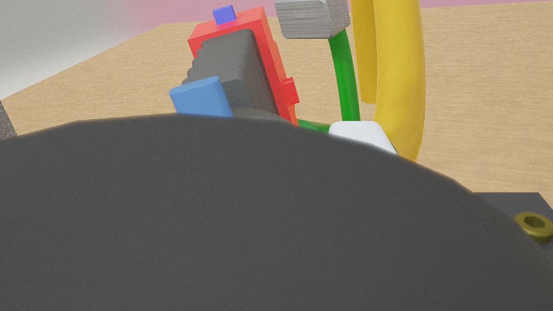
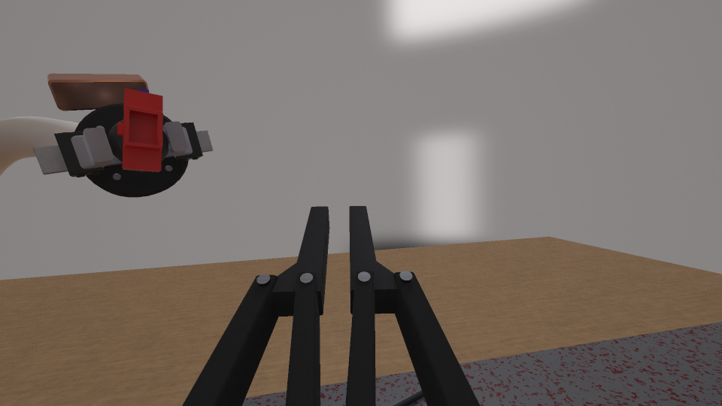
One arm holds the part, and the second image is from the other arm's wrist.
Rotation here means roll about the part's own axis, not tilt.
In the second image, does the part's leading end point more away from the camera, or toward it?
toward
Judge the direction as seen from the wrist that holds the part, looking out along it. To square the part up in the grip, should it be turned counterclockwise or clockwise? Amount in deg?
16.2 deg clockwise
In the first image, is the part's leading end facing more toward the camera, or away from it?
away
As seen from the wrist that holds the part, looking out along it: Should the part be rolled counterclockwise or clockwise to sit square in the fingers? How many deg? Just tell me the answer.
16.2 deg clockwise
